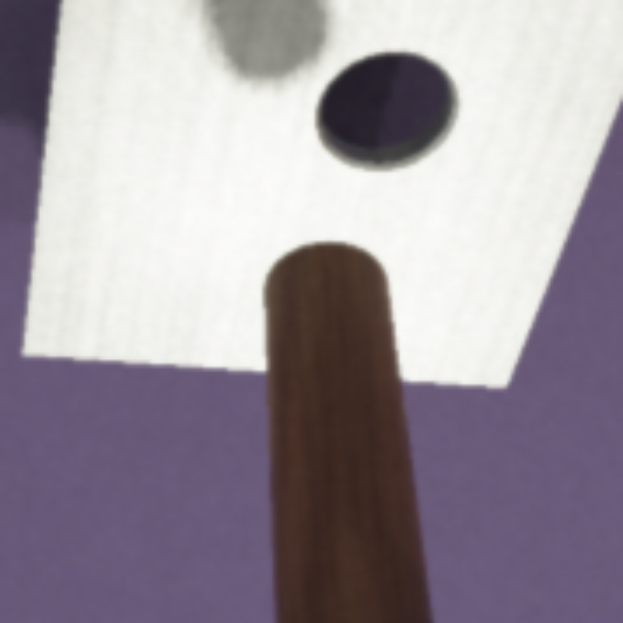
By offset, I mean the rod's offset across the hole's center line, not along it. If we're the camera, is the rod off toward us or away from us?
away from us
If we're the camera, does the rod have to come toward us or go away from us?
toward us
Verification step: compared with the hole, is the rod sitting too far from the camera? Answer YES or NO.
YES
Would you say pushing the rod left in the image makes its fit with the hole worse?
Yes
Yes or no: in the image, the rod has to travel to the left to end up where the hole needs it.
No
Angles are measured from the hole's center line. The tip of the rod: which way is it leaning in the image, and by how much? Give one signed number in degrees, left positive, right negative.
-4°
